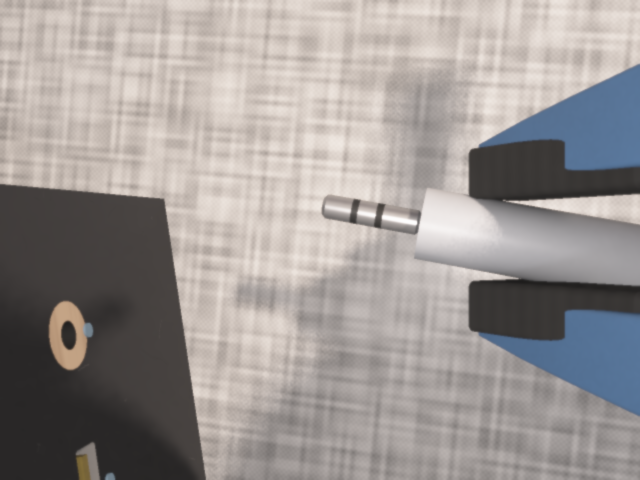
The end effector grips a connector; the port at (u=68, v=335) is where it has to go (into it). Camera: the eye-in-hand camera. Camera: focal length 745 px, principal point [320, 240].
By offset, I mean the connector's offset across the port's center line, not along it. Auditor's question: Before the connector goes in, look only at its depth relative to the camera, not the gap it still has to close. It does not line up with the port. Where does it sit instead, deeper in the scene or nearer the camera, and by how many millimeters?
Deeper in the scene, 13.6 mm
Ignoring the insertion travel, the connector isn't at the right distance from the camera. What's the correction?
Bring it closer to the camera.
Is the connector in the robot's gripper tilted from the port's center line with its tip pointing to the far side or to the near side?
near side
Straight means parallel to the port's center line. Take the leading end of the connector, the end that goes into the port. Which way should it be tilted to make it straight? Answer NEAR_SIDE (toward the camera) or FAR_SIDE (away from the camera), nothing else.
FAR_SIDE
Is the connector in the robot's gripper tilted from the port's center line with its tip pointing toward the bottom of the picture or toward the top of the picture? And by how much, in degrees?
up, 19°
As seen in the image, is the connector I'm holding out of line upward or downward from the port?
upward
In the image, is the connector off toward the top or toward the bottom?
Top
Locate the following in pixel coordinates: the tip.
[323, 205]
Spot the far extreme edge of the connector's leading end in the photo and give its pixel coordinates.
[324, 205]
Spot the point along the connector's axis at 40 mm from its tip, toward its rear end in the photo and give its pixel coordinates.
[612, 257]
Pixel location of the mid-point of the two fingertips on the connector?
[495, 240]
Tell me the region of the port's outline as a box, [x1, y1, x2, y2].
[60, 320, 76, 350]
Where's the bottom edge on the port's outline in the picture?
[70, 349]
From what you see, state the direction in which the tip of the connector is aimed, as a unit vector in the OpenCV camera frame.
[-0.97, -0.18, 0.15]
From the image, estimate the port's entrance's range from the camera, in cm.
10.5 cm
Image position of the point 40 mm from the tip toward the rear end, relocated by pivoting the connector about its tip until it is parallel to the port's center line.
[616, 158]
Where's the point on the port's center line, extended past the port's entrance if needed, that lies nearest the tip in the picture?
[317, 301]
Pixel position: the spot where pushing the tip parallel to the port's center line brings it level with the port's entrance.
[103, 241]
